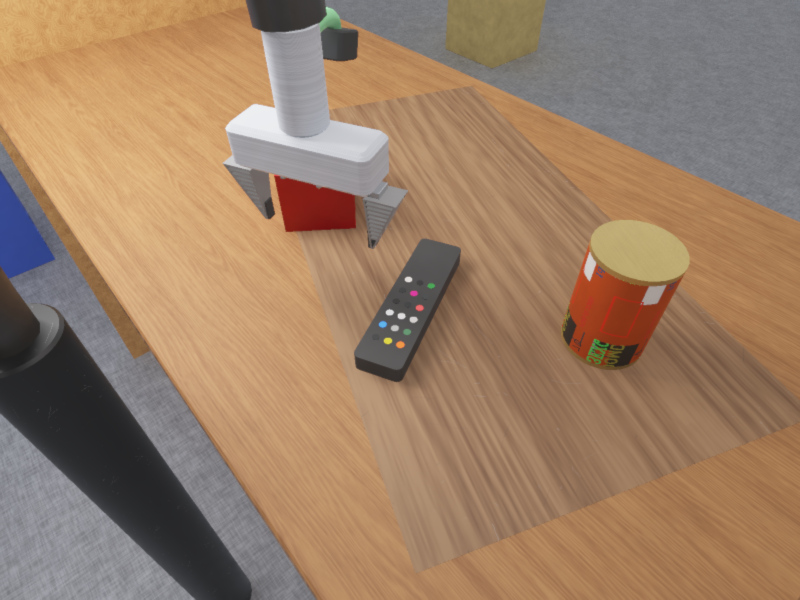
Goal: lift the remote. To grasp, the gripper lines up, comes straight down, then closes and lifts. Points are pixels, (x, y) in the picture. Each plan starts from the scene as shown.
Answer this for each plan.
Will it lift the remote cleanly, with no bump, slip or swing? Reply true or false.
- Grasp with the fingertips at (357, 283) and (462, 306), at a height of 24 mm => false
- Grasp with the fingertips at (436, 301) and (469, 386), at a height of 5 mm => false
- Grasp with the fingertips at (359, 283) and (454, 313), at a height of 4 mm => true
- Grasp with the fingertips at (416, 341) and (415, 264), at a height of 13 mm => false
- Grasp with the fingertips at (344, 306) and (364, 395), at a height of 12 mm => false
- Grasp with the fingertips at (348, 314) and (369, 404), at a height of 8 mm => false
